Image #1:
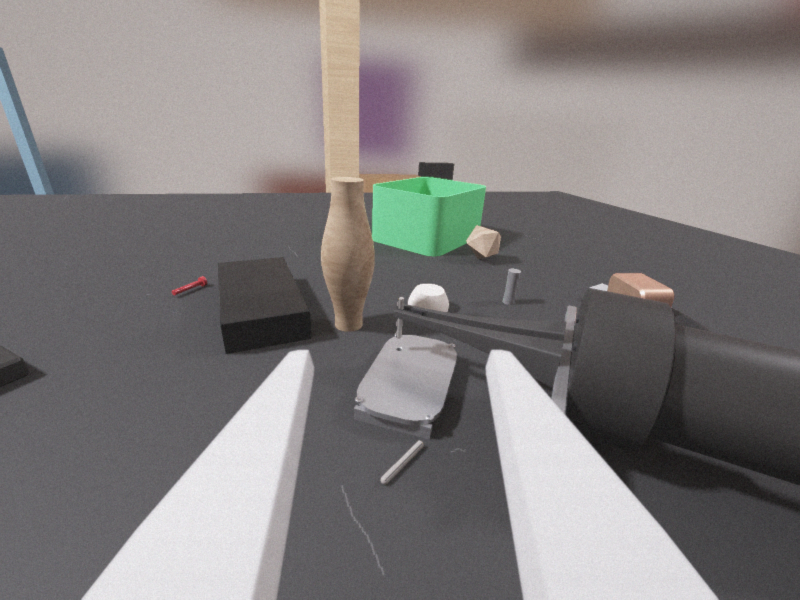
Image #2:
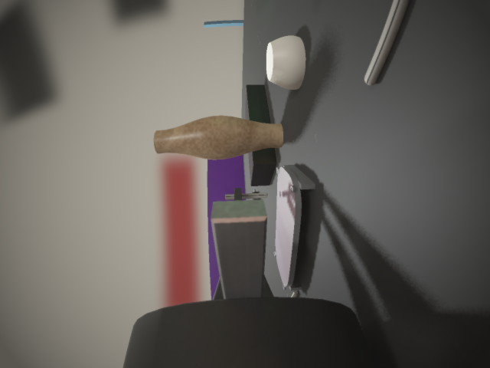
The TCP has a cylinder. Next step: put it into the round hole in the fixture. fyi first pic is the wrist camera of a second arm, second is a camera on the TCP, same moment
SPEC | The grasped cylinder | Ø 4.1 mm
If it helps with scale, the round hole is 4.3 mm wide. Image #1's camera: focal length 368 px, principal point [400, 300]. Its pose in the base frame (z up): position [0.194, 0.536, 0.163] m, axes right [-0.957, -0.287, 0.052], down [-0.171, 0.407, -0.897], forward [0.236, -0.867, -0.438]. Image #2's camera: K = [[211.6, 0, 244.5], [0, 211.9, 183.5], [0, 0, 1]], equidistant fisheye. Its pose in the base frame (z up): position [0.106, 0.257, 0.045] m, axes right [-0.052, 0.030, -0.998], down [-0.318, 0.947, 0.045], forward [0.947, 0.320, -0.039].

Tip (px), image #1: [398, 338]
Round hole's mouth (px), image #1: [399, 348]
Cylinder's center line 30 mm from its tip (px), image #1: [400, 301]
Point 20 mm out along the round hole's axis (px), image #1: [400, 325]
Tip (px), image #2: [268, 195]
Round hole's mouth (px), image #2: [280, 194]
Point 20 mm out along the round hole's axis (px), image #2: [253, 195]
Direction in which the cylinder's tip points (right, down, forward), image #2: [1.00, -0.04, 0.04]
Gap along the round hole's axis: 9.1 mm
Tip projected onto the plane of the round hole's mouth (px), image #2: [279, 194]
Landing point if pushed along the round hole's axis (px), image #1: [398, 349]

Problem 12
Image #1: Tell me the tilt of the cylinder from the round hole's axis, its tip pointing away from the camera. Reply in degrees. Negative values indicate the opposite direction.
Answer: 0

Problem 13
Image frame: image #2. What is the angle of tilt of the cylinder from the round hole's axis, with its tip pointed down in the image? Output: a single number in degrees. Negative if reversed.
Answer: 0

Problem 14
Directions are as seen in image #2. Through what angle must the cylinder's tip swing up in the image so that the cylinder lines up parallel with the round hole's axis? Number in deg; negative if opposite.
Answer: 0
